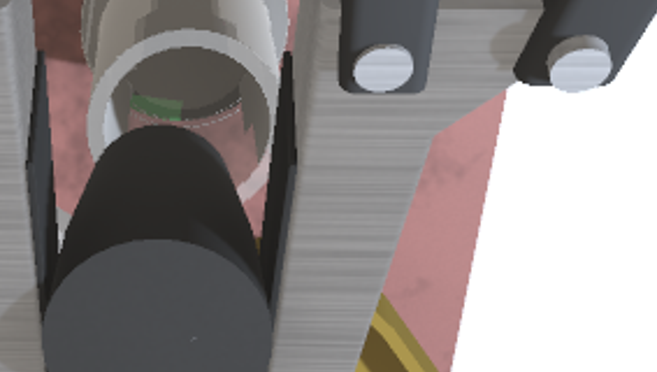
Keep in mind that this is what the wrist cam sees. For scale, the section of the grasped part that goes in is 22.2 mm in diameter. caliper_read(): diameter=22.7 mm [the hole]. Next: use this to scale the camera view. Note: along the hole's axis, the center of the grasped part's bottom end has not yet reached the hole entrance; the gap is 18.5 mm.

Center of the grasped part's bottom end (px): x=159, y=191
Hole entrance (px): x=186, y=128
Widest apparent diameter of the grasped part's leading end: 142 px
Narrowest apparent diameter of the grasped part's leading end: 130 px
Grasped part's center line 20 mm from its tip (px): x=158, y=264
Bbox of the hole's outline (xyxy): [103, 46, 270, 205]
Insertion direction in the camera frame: [0.07, -0.55, 0.83]
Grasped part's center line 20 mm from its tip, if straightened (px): x=158, y=264
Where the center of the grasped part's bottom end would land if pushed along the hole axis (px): x=160, y=136
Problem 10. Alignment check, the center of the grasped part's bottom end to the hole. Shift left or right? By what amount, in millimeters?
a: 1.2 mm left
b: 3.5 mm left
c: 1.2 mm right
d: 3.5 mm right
d
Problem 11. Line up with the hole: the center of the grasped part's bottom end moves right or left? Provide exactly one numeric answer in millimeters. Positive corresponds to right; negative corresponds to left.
3.5
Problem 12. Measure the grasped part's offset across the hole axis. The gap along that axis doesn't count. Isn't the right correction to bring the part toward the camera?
Yes
